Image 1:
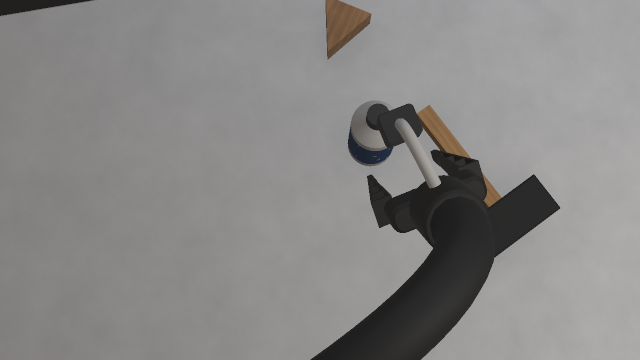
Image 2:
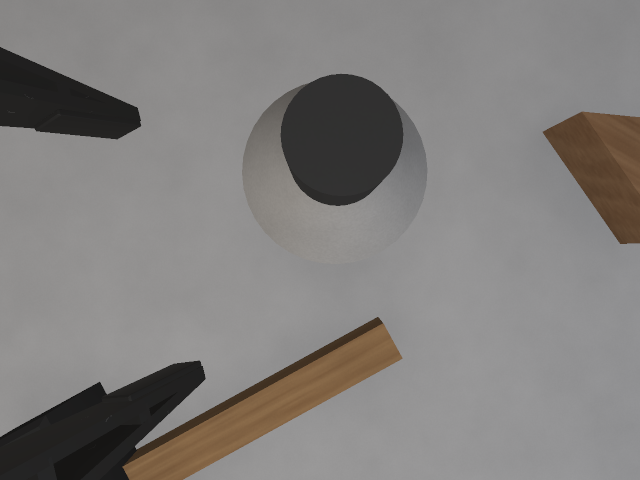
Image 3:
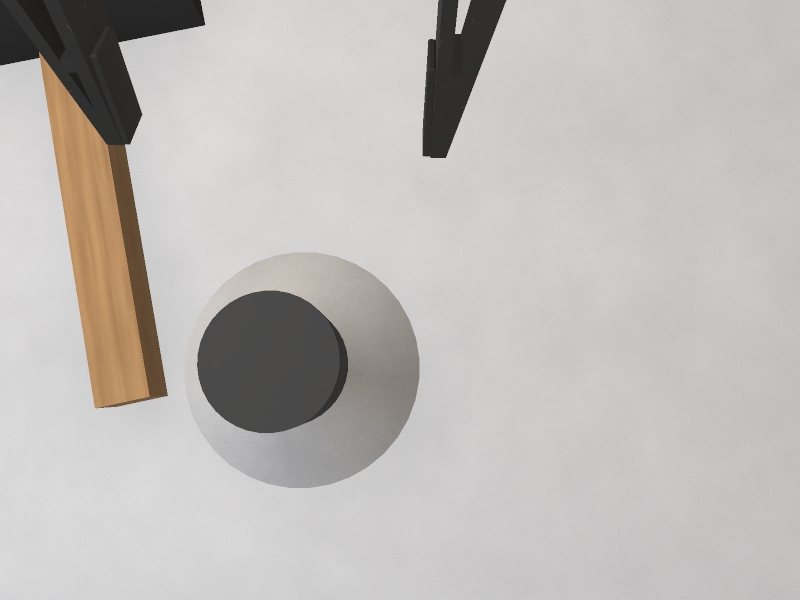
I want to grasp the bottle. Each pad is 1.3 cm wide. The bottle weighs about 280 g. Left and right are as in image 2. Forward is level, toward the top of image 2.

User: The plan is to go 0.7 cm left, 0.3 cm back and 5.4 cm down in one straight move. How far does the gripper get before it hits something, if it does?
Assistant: All the way
